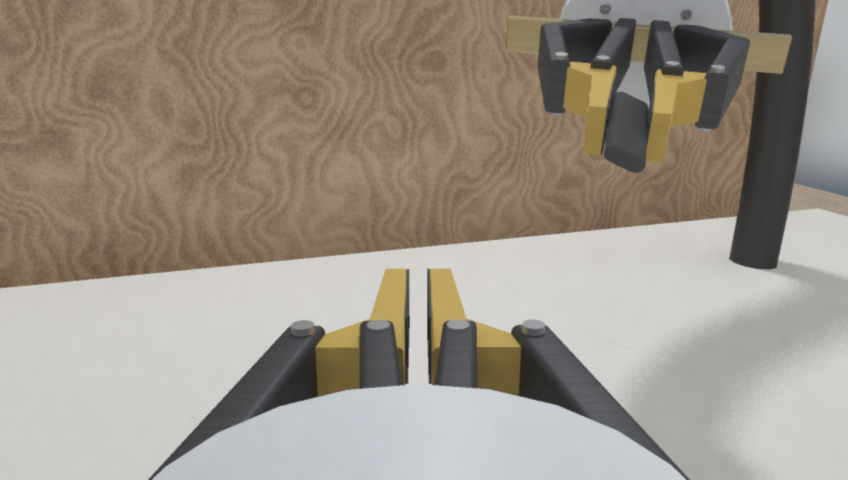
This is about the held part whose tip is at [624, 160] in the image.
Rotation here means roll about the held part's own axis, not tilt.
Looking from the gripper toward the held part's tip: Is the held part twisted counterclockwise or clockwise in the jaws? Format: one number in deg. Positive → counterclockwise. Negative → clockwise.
24
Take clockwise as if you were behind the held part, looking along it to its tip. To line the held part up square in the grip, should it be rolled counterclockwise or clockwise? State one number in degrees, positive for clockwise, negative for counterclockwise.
24
